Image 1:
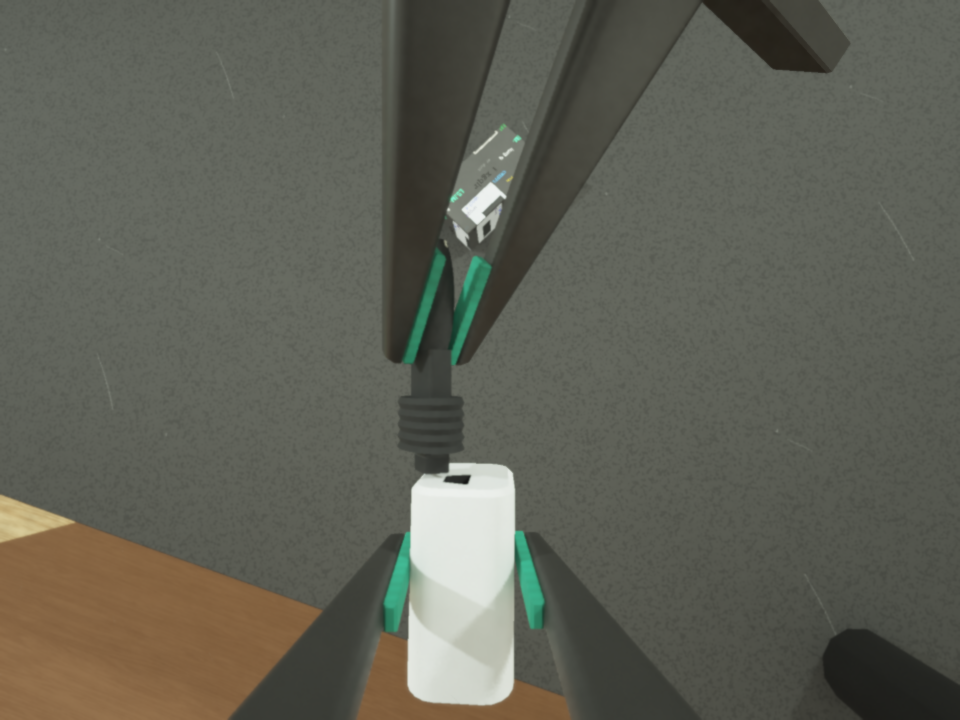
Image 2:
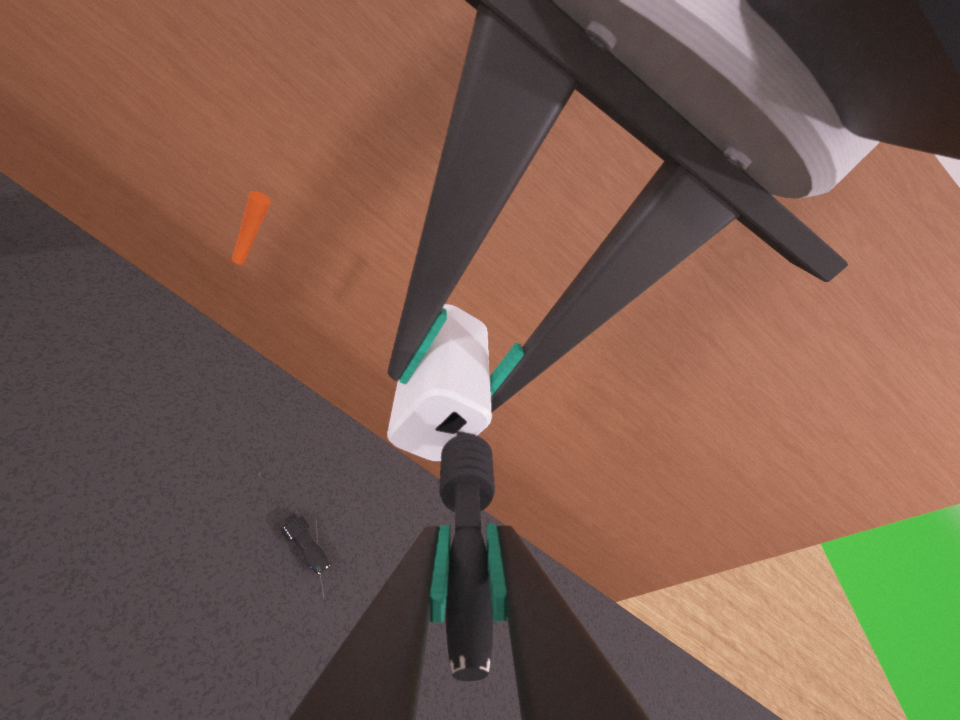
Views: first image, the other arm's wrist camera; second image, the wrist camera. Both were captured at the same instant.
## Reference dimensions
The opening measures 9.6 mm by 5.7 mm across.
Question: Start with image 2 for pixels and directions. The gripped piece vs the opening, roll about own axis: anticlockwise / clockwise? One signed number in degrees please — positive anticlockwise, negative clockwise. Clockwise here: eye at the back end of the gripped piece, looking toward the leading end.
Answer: +35
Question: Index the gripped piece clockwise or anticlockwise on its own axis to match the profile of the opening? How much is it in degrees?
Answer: 35° clockwise
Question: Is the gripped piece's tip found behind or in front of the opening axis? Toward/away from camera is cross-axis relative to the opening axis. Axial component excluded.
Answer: Behind
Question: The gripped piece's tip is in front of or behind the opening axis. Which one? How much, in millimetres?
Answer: 5.6 mm behind
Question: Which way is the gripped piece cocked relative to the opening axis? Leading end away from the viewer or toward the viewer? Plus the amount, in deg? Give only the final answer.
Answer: 1° away
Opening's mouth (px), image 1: (457, 479)
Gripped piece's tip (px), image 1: (430, 470)
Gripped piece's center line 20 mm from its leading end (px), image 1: (430, 380)
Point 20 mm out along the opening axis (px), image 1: (458, 386)
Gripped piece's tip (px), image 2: (466, 441)
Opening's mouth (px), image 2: (452, 424)
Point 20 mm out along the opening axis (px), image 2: (449, 493)
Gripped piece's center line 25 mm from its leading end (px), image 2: (467, 530)
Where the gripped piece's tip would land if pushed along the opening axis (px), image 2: (466, 437)
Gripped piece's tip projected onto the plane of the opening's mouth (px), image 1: (430, 475)
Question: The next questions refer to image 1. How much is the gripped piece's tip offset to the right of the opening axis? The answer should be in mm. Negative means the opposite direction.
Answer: -5.9
